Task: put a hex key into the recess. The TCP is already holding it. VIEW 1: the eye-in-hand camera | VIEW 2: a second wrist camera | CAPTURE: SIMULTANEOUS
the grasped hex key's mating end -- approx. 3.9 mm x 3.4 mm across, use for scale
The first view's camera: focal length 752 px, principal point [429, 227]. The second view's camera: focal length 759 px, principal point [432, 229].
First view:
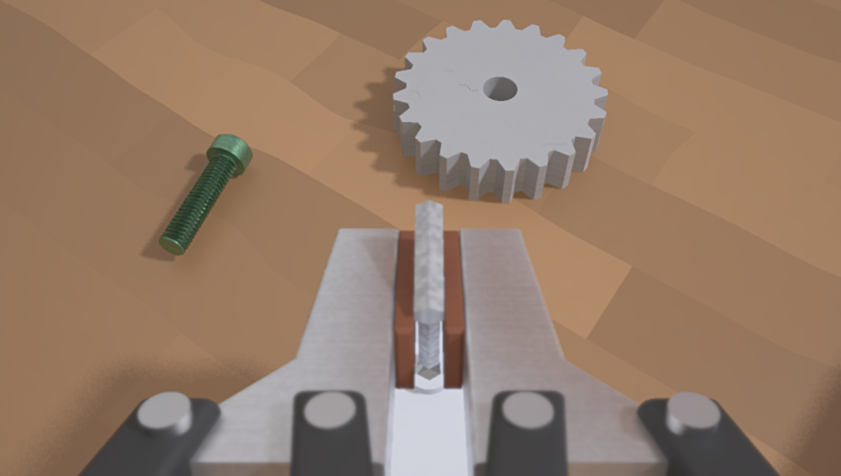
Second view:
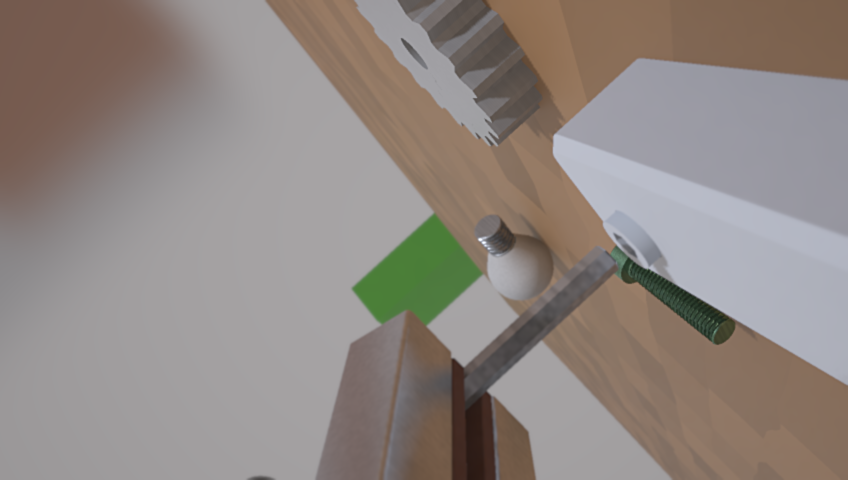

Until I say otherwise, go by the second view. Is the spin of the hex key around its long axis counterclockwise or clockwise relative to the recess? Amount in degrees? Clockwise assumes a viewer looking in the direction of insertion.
2° clockwise

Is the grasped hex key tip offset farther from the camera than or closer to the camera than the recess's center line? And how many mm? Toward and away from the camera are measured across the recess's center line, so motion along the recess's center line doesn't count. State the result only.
0.5 mm farther

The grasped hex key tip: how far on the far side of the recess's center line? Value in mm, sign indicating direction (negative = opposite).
0.5

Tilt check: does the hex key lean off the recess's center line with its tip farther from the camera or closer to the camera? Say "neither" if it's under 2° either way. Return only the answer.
neither

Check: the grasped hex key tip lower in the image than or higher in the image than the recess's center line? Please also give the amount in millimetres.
0.4 mm higher

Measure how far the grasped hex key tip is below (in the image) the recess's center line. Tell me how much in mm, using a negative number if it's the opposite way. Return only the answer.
-0.4
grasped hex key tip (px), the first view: [429, 358]
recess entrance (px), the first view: [428, 368]
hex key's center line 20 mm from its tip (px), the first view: [429, 296]
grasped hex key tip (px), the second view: [608, 256]
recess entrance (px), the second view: [625, 245]
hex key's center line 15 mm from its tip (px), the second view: [516, 340]
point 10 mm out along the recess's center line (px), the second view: [563, 301]
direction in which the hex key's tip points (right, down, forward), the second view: [0.74, -0.67, 0.02]
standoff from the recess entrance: 2.3 mm
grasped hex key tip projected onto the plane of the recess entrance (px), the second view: [622, 243]
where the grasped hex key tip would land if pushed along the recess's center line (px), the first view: [429, 364]
